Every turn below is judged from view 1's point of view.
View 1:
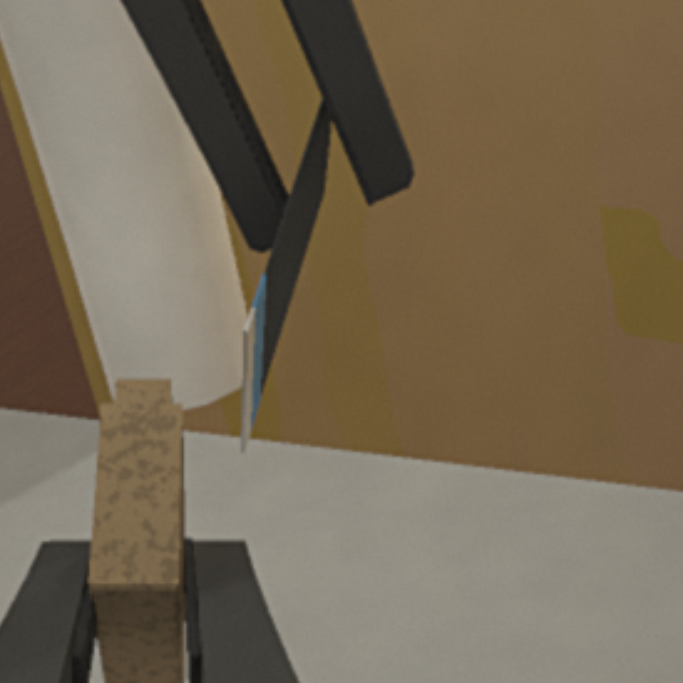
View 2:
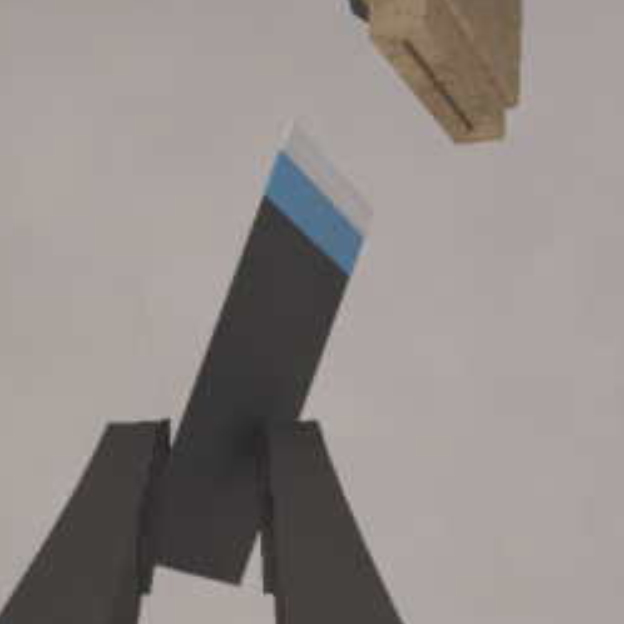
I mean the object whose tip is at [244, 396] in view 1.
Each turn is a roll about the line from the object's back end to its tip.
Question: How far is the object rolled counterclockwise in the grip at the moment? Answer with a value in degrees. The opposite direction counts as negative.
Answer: -27.6
